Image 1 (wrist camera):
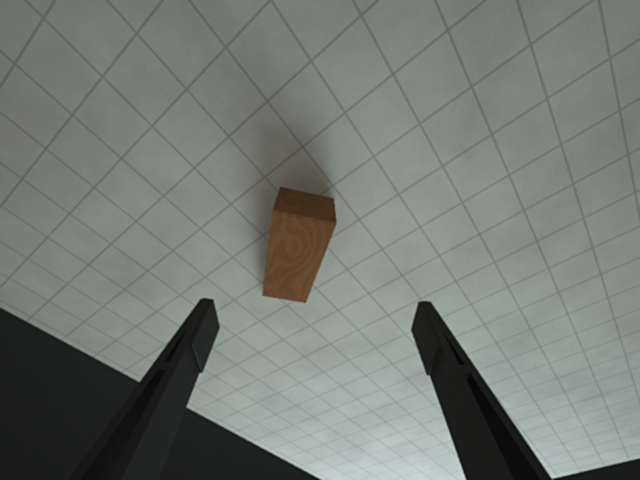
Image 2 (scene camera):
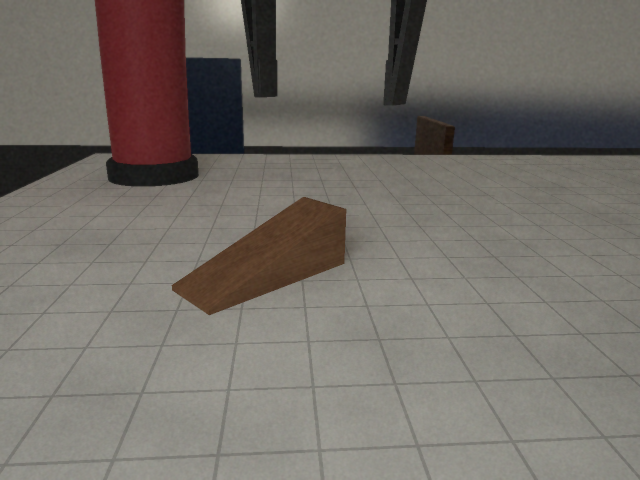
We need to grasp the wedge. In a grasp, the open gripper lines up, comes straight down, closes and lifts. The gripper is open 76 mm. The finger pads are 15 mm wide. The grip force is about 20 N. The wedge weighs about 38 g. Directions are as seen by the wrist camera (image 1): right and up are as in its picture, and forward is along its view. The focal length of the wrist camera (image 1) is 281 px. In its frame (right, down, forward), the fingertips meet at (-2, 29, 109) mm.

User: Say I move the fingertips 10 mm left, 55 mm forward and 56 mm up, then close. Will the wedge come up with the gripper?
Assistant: No.

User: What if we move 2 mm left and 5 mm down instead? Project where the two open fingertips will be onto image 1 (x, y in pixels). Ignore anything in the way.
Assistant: (212, 325) and (409, 328)

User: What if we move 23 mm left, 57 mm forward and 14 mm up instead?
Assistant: (213, 264) and (343, 265)
